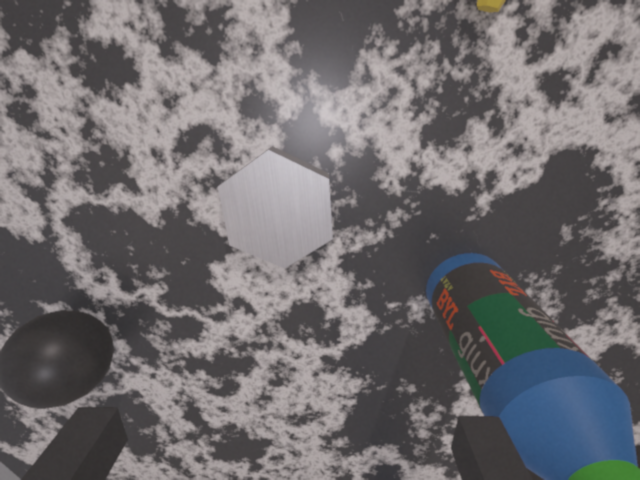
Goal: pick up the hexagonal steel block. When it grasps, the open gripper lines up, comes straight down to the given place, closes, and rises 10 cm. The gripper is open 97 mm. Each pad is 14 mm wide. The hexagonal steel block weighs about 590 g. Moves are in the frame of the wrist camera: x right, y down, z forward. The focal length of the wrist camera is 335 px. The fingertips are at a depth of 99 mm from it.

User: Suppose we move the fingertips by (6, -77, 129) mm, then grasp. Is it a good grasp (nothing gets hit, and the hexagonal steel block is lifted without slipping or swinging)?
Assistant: No.

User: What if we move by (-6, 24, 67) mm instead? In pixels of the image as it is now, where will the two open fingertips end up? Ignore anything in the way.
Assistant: (192, 395) and (387, 400)

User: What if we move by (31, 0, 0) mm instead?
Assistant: (228, 420) and (556, 428)

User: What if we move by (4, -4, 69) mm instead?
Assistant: (213, 337) and (406, 341)

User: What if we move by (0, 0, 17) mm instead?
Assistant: (153, 394) and (433, 400)

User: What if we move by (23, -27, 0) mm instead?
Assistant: (204, 328) and (532, 335)

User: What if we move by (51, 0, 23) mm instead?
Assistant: (300, 386) and (566, 392)
